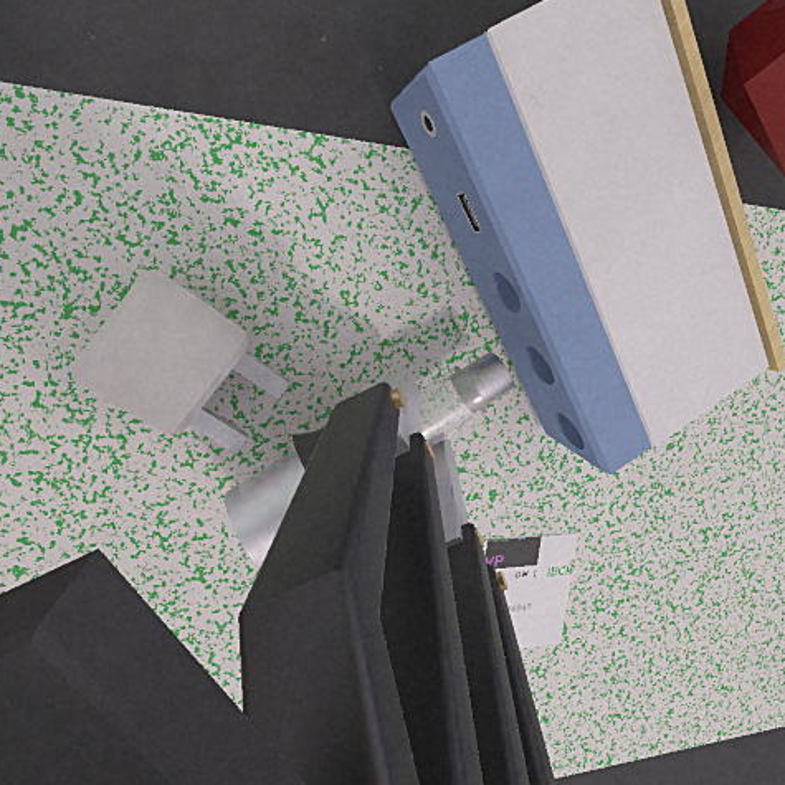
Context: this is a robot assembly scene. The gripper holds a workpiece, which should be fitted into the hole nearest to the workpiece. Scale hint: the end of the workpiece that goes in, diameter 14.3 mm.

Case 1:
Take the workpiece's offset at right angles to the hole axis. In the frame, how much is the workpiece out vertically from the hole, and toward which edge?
5 mm, toward the top edge
